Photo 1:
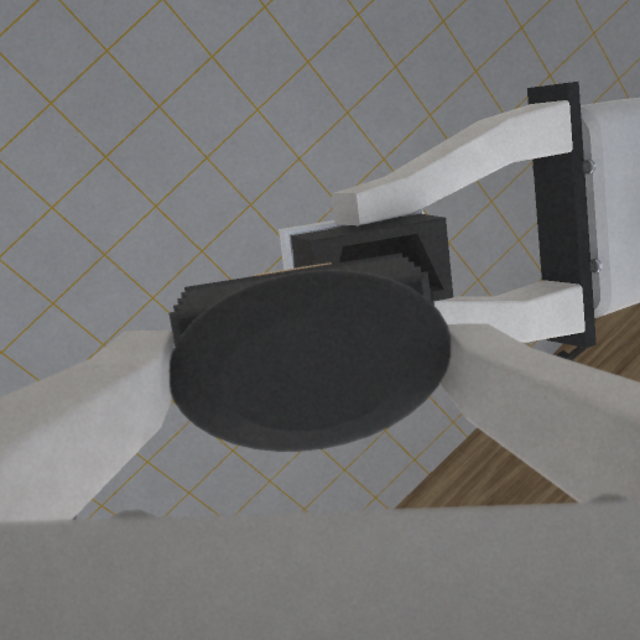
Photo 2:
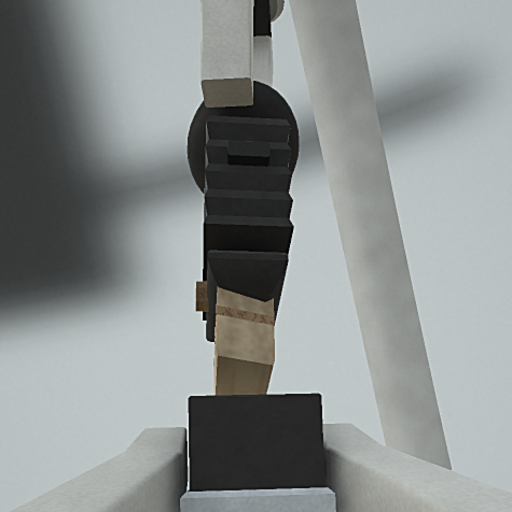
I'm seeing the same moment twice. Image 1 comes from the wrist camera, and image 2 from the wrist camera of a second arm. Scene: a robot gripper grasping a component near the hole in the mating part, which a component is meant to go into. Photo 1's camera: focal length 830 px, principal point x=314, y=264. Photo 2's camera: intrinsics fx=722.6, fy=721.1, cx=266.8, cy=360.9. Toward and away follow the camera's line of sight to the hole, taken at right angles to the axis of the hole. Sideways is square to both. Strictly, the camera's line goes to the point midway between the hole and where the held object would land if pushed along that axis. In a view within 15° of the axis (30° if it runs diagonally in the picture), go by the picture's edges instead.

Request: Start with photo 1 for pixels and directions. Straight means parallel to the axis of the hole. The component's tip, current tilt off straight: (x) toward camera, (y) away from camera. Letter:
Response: y

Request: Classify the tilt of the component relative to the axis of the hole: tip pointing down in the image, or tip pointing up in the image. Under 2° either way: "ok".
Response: Up

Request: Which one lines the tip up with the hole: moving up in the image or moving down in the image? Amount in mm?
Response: Up, 15 mm

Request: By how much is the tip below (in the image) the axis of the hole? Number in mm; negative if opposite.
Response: 15

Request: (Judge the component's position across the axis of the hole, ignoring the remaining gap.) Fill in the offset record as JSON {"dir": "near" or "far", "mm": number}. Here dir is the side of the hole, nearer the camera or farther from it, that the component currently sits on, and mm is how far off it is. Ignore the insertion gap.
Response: {"dir": "near", "mm": 25}

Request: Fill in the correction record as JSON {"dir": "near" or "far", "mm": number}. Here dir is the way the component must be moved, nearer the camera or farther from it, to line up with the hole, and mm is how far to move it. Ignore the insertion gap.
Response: {"dir": "far", "mm": 25}
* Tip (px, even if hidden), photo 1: x=296, y=293
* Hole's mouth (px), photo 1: x=384, y=270
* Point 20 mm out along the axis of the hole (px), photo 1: x=415, y=280
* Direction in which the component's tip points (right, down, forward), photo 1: [-0.06, -0.13, 0.99]
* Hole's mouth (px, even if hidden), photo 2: x=249, y=404
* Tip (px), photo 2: x=243, y=380
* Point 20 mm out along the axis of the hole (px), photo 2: x=247, y=309
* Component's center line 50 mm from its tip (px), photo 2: x=243, y=211
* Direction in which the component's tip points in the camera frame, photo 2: [0.01, 0.92, -0.40]
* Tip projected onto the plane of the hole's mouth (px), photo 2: x=243, y=414
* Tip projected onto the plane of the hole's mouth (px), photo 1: x=286, y=289

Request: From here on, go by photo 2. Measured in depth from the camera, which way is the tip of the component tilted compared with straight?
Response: Toward the camera

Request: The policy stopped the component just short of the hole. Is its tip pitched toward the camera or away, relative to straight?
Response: Its tip is pitched toward the camera.
